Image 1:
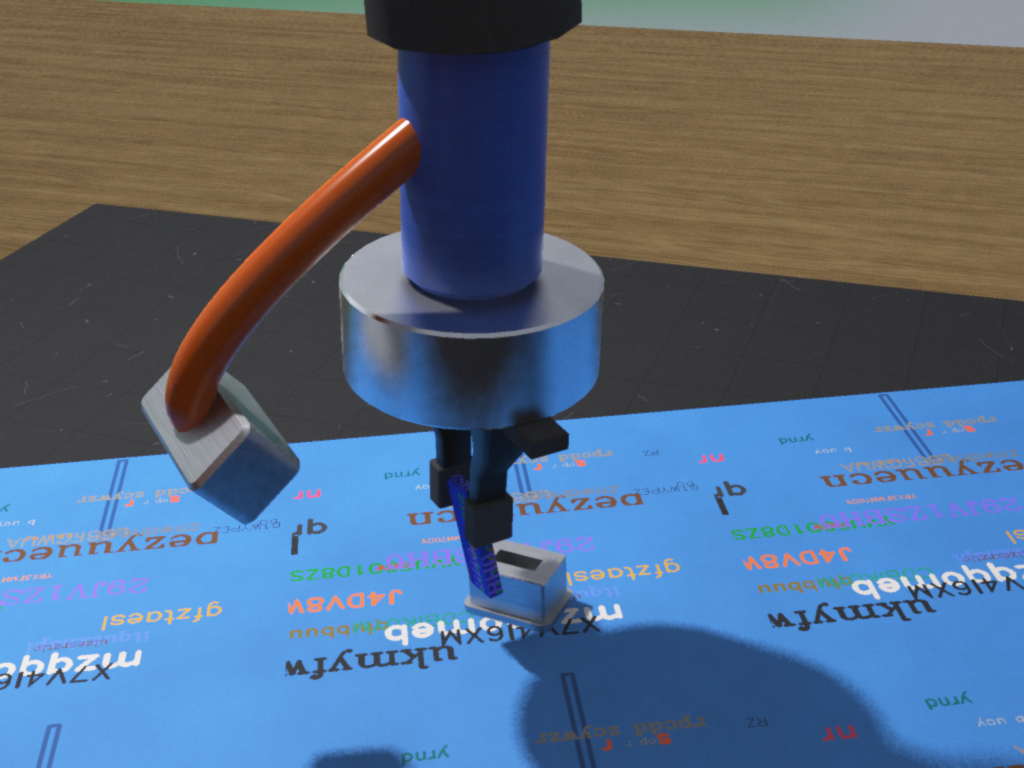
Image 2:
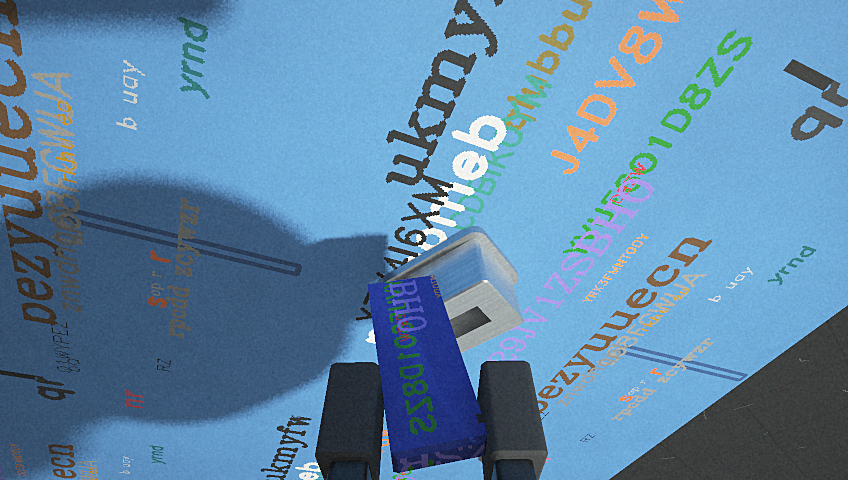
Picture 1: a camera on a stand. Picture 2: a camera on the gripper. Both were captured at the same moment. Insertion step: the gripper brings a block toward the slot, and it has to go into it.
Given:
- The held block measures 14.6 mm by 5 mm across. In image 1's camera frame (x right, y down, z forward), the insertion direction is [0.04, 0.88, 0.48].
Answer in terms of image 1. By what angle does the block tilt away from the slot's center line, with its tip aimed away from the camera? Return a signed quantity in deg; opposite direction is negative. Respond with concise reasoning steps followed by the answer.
Tip at [486, 588]
30 mm back along its center line: [469, 511]
If it were straight, that would be at [482, 513]
The difference has a component of 4.0 px away from the camera
At about 1.7 px/mm, that's 4.0 / 1.7 = 2.4 mm
Its rear end leans asin(2.4 / 30) = 5° that way, so its tip points towards the camera
So: -5
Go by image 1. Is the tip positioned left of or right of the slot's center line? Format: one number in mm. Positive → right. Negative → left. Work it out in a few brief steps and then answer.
Tip at [486, 588], slot at [517, 560]
Gap along the axis ≈ 3.4 mm
Pushed straight in, it lands at [487, 596]
Its miss has a component of 31.4 px left
Scale that way ≈ 2.93 px/mm
Offset = 31.4 / 2.93 = 10.7 mm
So: -10.7
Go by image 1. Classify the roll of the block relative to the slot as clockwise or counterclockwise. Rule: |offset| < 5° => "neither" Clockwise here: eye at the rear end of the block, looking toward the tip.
clockwise
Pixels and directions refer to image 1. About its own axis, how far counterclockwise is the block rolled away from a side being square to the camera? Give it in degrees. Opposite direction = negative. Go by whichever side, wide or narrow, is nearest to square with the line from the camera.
21
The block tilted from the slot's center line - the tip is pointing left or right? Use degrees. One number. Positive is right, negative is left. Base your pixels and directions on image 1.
8
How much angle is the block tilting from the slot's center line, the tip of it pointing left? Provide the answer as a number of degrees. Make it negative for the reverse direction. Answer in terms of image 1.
-8
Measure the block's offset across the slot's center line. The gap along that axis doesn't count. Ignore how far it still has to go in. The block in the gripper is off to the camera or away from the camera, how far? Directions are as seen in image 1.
To the camera, 20.3 mm.
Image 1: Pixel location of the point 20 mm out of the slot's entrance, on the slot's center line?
[515, 511]
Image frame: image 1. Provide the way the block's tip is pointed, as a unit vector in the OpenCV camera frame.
[0.19, 0.89, 0.41]
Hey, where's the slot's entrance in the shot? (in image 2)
[456, 327]
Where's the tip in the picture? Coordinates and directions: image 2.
[401, 286]
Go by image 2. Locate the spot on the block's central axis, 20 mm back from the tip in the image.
[417, 353]
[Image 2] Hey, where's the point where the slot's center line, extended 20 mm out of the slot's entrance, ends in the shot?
[466, 398]
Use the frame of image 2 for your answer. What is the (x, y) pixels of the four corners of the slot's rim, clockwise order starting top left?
[421, 334], [477, 305], [491, 321], [437, 347]
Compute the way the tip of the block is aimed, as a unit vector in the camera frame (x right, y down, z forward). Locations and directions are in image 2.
[-0.19, -0.54, 0.82]
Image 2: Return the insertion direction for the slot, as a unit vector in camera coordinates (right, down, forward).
[-0.05, -0.63, 0.78]
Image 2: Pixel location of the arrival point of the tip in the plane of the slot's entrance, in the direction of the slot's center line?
[401, 276]
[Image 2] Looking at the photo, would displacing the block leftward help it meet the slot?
No
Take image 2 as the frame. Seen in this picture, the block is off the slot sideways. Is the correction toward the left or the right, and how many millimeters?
Toward the right, 12.1 mm
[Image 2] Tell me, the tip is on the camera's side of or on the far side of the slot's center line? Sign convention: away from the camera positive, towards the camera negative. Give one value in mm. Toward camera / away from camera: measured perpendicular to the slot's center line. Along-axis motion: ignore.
-19.5
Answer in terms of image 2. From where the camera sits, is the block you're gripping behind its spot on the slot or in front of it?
In front
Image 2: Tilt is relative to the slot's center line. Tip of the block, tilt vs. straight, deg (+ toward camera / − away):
-5°
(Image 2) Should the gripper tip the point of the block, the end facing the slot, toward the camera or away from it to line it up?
Toward the camera
